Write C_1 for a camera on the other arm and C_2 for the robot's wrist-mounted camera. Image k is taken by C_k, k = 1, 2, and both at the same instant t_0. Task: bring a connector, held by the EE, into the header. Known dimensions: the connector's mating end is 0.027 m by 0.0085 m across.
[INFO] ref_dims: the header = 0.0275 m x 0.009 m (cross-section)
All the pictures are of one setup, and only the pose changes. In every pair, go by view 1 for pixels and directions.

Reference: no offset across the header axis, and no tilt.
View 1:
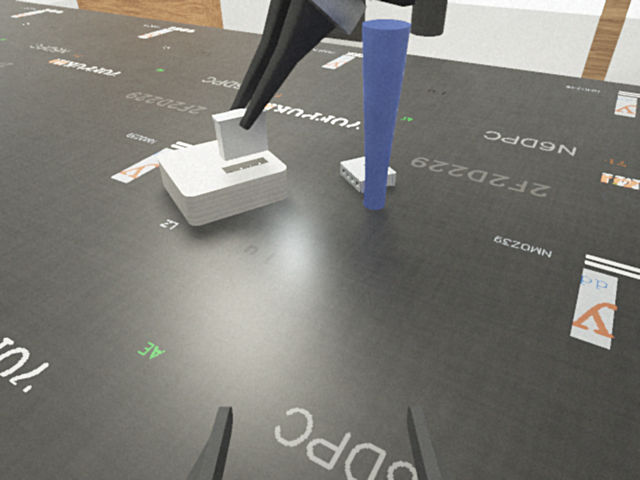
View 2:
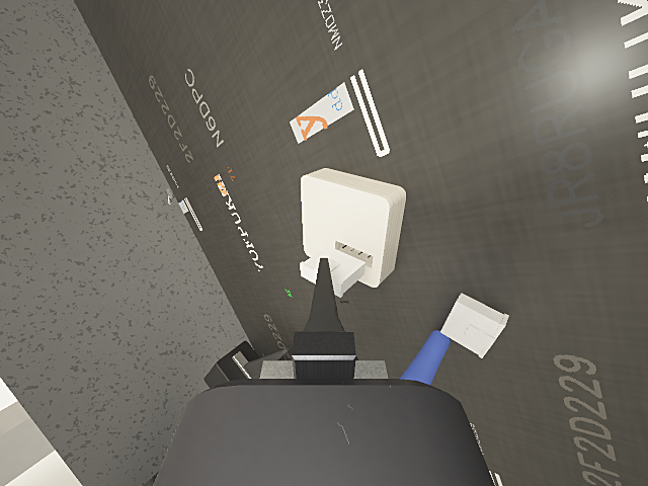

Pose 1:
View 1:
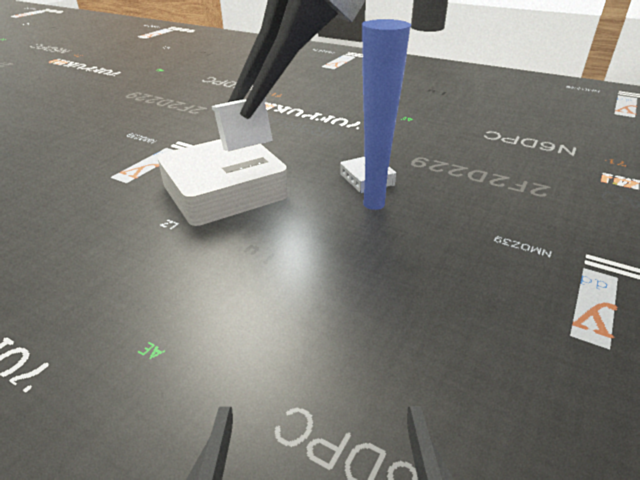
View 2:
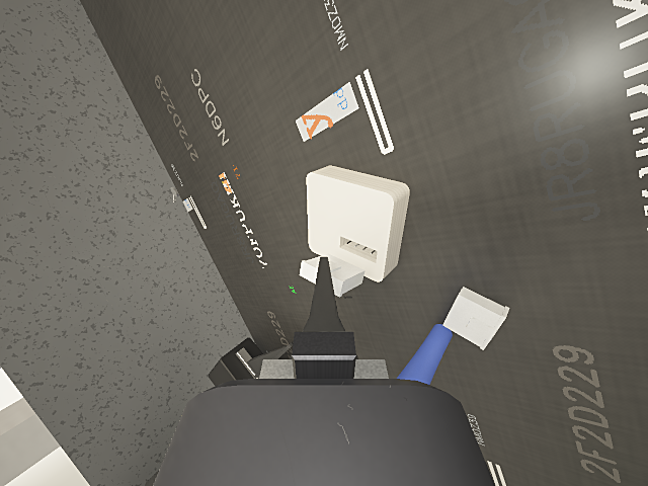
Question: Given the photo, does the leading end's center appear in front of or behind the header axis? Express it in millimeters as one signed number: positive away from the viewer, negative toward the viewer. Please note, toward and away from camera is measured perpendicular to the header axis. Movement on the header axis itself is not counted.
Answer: -5.2

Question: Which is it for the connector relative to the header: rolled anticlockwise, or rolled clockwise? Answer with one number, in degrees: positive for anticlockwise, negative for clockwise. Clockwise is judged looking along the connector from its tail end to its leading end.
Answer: 0
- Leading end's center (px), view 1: [248, 145]
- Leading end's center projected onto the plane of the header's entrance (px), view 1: [250, 168]
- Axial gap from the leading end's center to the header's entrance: 14.4 mm
